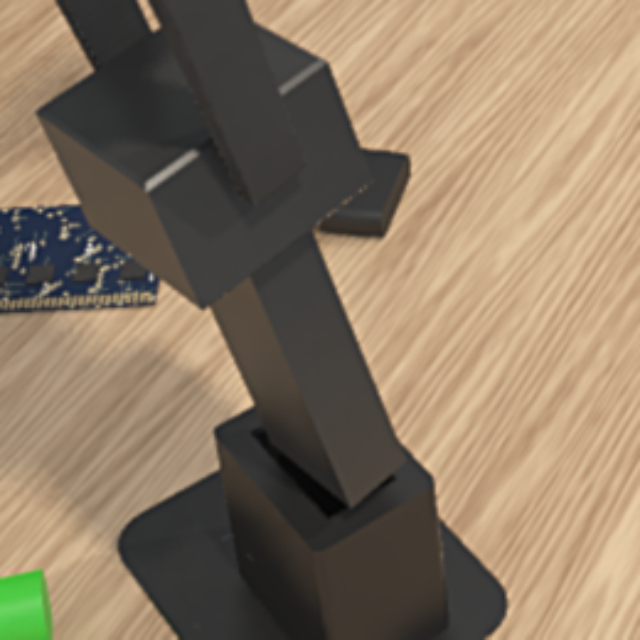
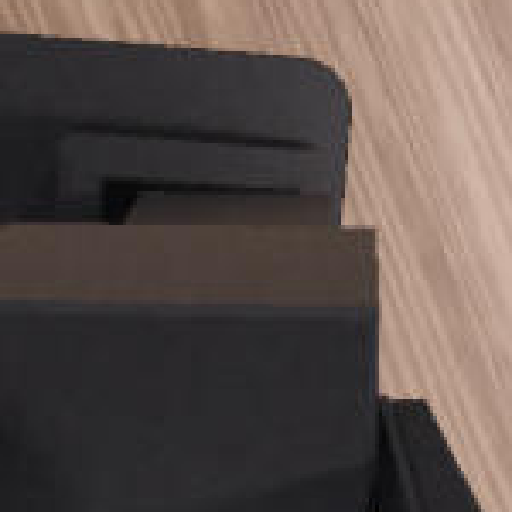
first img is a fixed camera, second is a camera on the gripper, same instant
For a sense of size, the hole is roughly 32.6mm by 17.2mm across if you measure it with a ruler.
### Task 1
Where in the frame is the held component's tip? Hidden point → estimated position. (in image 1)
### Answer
(338, 451)
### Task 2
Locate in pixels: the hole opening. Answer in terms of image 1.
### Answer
(322, 455)
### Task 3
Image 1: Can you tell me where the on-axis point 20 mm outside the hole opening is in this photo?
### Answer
(313, 393)
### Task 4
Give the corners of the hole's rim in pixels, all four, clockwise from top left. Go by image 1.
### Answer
(254, 432), (316, 398), (391, 478), (327, 516)
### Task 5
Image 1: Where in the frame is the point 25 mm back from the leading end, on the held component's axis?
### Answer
(305, 375)
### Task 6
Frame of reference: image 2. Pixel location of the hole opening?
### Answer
(194, 238)
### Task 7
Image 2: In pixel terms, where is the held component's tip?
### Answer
(235, 240)
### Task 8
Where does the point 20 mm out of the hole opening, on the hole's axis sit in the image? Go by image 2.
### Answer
(197, 251)
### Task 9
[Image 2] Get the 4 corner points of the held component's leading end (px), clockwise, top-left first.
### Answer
(141, 191), (331, 193), (329, 288), (143, 286)
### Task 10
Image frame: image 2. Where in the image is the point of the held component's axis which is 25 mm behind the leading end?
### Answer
(224, 282)
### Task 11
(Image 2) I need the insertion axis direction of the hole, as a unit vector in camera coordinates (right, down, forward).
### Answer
[-0.03, -0.14, 0.99]
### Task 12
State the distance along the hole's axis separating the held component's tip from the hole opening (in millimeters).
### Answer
6.3
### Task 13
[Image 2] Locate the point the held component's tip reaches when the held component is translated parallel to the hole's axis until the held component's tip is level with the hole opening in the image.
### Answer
(234, 236)
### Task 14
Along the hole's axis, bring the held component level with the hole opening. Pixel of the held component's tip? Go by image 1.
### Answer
(340, 470)
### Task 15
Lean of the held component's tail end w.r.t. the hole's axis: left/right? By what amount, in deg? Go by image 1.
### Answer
11° left
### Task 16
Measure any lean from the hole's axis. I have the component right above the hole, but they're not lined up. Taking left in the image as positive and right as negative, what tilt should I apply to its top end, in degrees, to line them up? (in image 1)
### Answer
-11°
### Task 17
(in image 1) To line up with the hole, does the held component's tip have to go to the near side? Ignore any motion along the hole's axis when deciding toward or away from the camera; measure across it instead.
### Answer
no
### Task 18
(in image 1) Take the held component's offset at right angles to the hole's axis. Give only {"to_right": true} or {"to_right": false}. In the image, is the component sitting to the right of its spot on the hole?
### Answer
{"to_right": true}
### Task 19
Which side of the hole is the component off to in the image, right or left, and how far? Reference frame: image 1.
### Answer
Right, 3.7 mm
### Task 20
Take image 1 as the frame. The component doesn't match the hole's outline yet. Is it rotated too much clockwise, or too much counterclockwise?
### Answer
It's rotated too much counterclockwise.
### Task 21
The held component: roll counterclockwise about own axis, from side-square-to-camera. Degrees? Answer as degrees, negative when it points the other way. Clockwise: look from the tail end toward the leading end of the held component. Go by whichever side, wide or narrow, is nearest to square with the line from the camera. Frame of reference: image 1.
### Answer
+20
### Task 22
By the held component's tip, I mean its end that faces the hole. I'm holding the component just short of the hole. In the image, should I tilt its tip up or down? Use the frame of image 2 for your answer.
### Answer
Down
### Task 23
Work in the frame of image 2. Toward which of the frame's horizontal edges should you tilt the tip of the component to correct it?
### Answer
Toward the bottom edge
